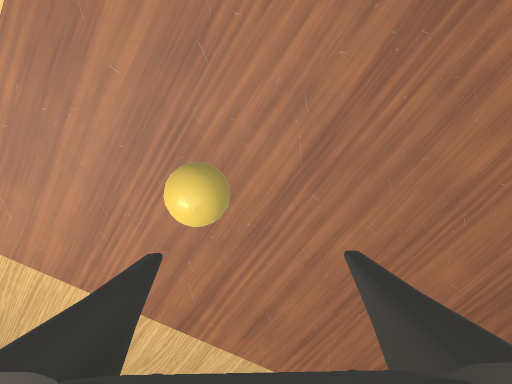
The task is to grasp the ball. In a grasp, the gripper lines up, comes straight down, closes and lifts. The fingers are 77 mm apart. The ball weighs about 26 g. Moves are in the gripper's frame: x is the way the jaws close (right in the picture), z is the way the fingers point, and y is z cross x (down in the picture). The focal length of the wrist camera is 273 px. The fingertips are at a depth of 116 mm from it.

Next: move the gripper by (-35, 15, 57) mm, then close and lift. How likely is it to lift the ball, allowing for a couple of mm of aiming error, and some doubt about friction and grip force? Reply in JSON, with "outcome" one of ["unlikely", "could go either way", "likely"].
{"outcome": "unlikely"}
